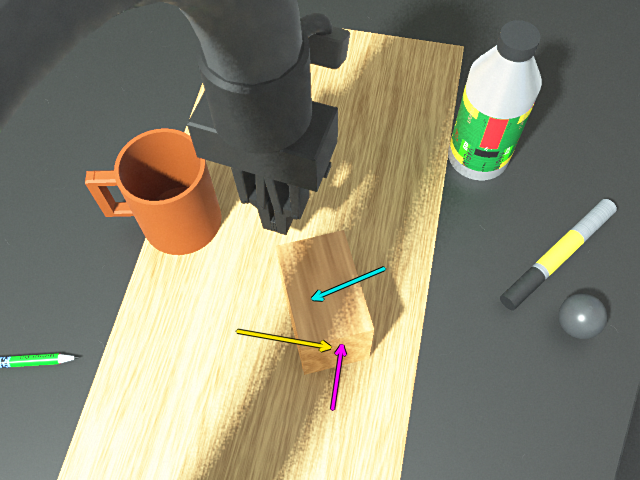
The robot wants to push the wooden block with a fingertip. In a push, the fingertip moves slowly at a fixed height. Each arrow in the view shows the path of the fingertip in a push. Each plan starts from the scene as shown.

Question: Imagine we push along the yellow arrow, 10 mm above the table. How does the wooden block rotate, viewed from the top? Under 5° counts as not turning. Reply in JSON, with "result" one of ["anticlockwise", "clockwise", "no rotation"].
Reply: {"result": "anticlockwise"}

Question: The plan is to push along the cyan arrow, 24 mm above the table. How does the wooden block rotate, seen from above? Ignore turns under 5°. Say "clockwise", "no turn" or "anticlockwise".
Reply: anticlockwise

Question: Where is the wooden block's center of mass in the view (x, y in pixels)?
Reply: (323, 303)
